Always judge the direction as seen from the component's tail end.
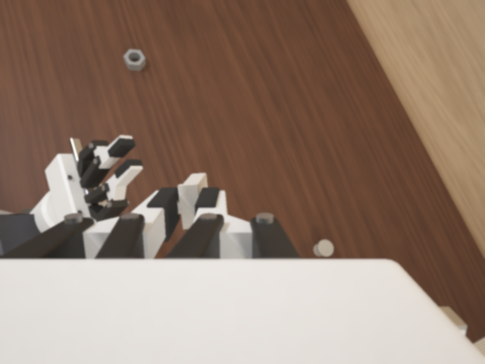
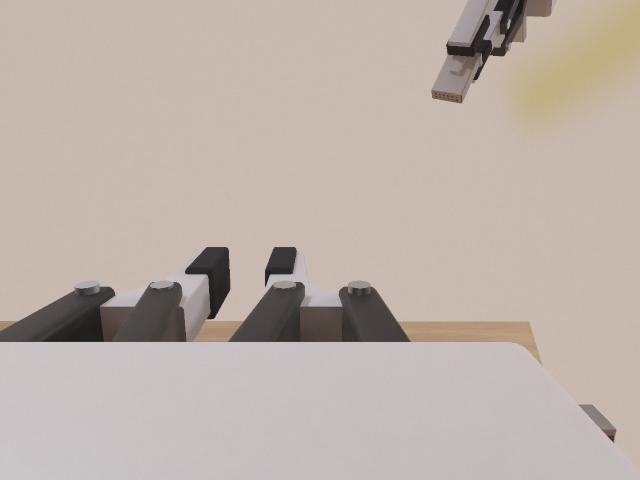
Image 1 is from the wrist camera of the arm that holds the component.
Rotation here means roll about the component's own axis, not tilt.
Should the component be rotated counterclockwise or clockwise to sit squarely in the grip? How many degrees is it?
5° clockwise
